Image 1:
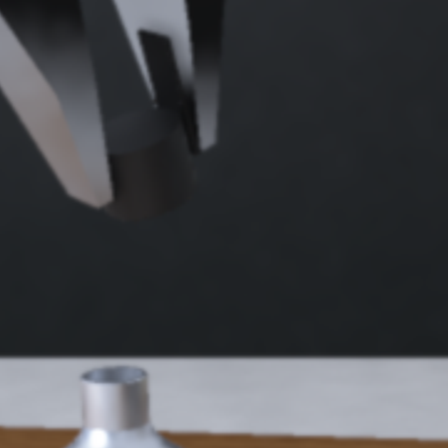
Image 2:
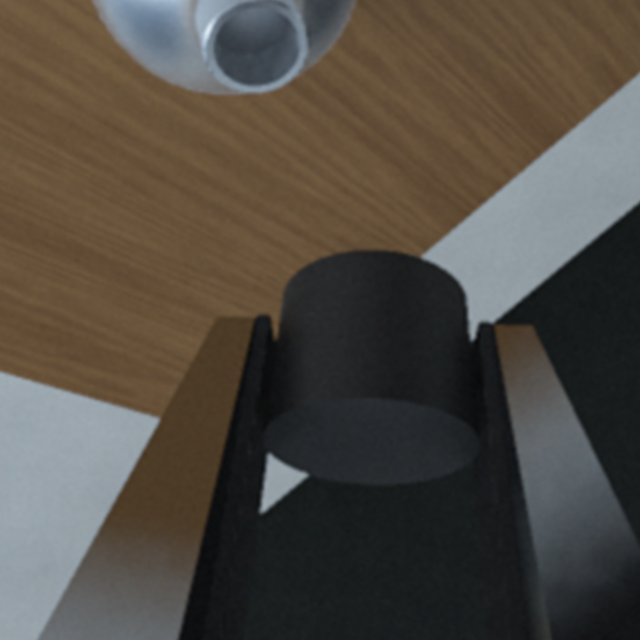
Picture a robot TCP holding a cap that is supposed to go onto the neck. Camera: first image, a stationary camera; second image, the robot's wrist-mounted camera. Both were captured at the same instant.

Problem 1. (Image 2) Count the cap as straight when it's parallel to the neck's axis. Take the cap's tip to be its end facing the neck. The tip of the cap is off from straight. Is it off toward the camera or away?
toward
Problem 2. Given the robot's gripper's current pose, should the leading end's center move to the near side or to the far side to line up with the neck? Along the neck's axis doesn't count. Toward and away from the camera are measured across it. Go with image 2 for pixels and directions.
Near side
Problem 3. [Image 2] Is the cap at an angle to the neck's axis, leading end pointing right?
Yes
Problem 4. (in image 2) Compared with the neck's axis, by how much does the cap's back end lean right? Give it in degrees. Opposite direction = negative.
-19
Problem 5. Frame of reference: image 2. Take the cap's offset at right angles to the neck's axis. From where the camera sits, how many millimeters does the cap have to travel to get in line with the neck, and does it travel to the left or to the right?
2.8 mm, to the left
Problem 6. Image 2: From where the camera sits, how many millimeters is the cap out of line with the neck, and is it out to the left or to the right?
2.8 mm, to the right
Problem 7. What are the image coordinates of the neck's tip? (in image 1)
(113, 374)
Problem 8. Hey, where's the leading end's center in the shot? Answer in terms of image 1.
(151, 196)
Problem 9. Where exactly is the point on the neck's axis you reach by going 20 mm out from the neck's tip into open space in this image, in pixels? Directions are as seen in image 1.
(109, 297)
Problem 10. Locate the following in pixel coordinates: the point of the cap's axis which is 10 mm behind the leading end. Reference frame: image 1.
(141, 159)
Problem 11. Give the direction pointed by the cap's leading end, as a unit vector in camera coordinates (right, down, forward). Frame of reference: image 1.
[0.33, 0.79, 0.52]
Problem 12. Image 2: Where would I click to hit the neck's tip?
(257, 48)
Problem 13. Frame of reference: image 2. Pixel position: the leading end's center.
(374, 303)
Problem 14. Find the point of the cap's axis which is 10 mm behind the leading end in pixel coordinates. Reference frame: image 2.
(372, 379)
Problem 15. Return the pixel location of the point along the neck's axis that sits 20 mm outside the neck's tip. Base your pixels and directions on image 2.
(280, 114)
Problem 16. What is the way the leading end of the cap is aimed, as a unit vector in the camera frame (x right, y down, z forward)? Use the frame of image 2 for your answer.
[0.03, -0.72, 0.69]
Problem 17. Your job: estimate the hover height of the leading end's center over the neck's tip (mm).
45.5
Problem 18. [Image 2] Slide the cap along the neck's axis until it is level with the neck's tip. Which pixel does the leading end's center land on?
(298, 110)
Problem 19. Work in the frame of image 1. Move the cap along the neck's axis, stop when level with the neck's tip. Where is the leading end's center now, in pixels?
(161, 380)
